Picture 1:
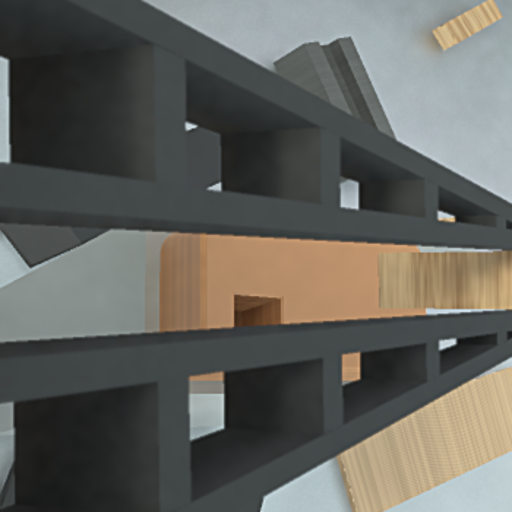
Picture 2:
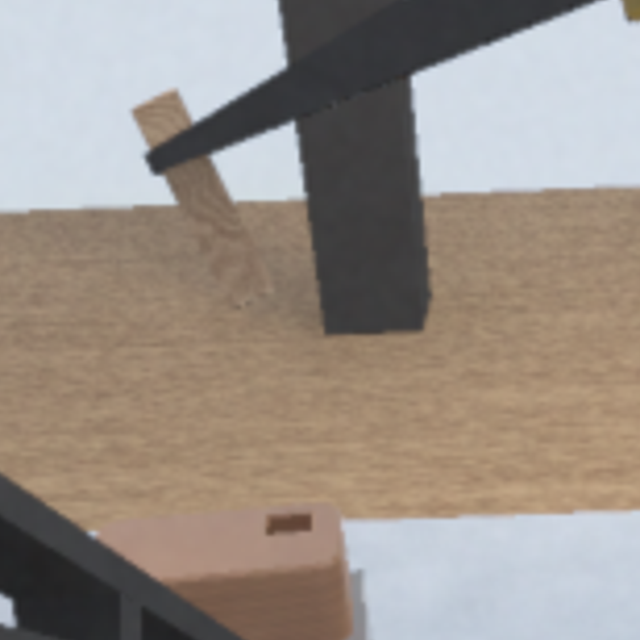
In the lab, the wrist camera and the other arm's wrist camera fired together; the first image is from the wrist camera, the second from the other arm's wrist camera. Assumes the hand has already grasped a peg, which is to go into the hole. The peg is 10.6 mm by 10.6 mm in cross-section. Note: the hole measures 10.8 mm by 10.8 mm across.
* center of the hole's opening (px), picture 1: (259, 318)
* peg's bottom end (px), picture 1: (394, 280)
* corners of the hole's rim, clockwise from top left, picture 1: (235, 294), (281, 297), (282, 342), (235, 341)
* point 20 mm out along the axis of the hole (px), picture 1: (307, 303)
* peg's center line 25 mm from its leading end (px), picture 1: (508, 280)
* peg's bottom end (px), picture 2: (253, 298)
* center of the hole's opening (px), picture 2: (289, 522)
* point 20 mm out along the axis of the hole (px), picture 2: (275, 441)
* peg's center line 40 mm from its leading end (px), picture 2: (156, 105)
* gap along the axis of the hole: 51.3 mm
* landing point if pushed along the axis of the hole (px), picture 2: (291, 520)
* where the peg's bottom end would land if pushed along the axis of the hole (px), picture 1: (257, 323)

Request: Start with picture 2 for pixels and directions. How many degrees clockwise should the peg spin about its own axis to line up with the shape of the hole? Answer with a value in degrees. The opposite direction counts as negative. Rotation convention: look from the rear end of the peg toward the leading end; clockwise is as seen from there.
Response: 8

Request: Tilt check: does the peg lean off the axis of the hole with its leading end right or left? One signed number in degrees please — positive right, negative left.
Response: 19

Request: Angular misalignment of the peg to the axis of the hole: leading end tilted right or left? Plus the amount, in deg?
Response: right, 19°

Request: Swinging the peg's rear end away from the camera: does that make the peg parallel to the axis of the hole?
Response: no

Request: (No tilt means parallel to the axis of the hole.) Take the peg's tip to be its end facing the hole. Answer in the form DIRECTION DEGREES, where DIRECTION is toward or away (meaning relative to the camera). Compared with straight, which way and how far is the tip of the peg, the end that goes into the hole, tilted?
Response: toward 11

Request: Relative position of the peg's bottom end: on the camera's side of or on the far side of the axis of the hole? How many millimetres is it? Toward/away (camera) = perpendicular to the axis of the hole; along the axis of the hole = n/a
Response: far side, 1.1 mm

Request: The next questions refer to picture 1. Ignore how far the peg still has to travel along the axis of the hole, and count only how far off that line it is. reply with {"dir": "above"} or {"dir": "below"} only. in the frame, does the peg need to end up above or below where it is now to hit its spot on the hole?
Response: {"dir": "above"}

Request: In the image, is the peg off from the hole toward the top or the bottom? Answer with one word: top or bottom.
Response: bottom
